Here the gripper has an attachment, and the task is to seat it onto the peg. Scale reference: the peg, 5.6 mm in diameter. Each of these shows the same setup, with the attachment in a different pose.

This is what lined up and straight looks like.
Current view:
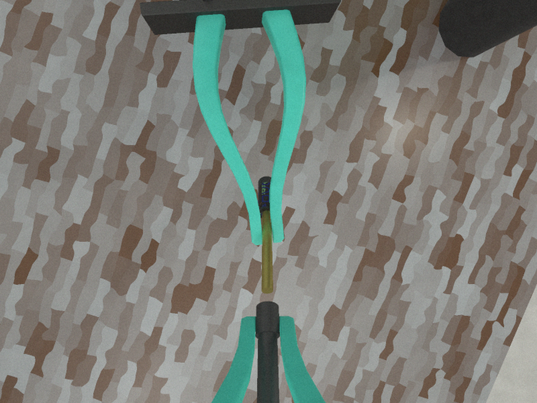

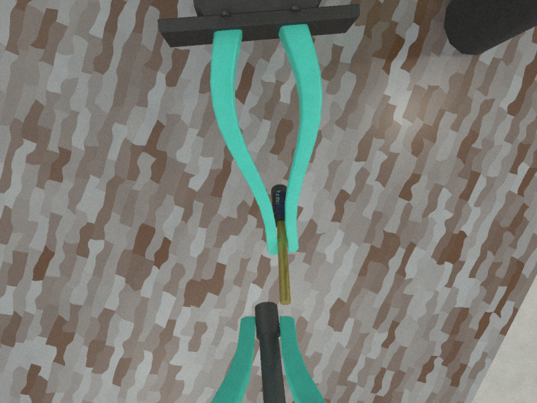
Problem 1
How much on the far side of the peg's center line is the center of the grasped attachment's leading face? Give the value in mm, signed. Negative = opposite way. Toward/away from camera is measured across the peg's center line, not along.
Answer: -13.3
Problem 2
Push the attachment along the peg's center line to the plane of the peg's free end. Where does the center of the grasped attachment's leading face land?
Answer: [265, 291]
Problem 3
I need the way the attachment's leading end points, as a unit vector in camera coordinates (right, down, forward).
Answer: [-0.09, -0.73, 0.67]

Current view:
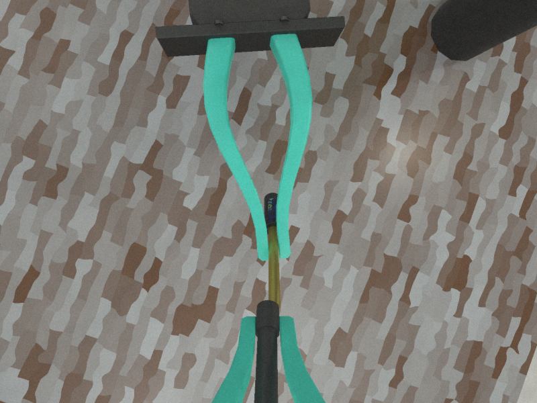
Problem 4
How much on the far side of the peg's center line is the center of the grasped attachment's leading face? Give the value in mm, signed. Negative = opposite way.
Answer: -0.9
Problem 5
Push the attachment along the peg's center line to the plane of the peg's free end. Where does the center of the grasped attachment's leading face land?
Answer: [267, 305]
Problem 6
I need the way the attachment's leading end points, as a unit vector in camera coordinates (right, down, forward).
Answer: [0.01, -0.52, 0.86]

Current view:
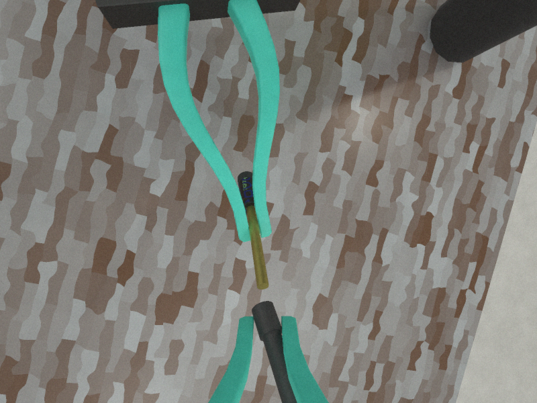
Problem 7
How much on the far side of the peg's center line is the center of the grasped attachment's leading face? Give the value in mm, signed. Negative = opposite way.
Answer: 4.5
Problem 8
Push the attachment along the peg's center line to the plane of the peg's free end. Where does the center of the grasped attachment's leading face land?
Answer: [260, 291]
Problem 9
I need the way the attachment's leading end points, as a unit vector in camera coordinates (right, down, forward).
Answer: [-0.32, -0.66, 0.68]

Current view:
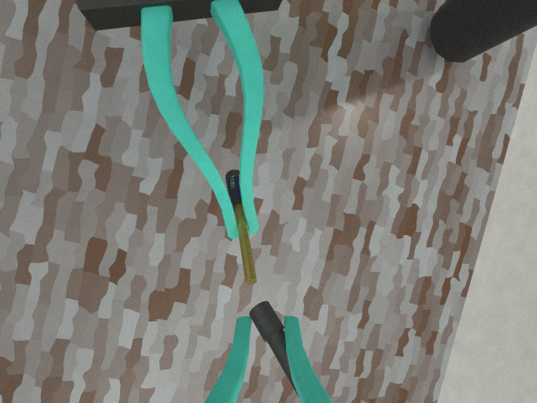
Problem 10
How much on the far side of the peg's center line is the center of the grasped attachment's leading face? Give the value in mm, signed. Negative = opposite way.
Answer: 0.9
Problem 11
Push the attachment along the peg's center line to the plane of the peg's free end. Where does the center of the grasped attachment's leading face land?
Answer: [254, 282]
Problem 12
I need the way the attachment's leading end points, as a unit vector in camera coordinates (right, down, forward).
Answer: [-0.52, -0.64, 0.56]

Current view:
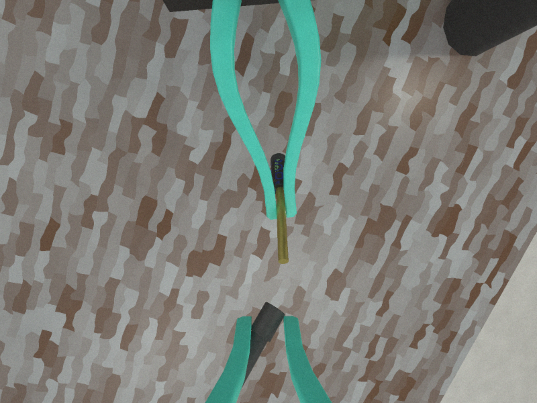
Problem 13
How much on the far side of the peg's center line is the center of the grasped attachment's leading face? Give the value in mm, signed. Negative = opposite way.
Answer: -9.4
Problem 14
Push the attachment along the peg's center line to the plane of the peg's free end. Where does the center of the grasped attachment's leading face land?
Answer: [274, 253]
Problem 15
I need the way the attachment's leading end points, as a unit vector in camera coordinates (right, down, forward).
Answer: [0.52, -0.77, 0.36]

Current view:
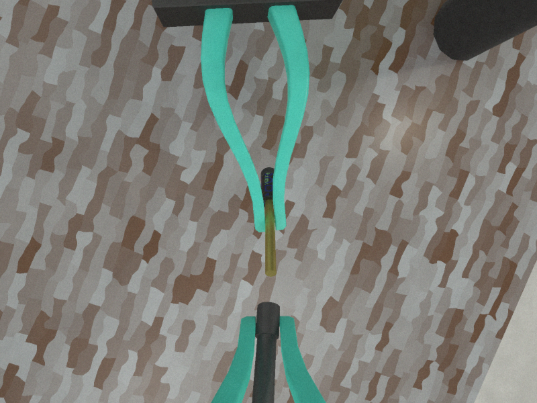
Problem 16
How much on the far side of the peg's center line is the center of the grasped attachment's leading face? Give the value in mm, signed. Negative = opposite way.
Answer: 0.4
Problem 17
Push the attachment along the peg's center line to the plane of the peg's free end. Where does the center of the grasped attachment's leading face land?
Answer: [268, 273]
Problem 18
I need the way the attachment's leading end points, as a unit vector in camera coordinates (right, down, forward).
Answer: [0.06, -0.75, 0.66]

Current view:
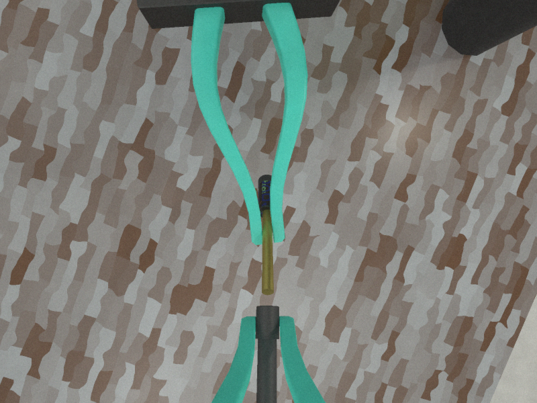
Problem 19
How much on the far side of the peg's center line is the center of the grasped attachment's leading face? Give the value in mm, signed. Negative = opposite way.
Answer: 1.5
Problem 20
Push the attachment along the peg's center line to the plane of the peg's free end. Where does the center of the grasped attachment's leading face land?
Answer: [267, 293]
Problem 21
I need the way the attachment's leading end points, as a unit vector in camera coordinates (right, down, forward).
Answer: [0.01, -0.92, 0.40]
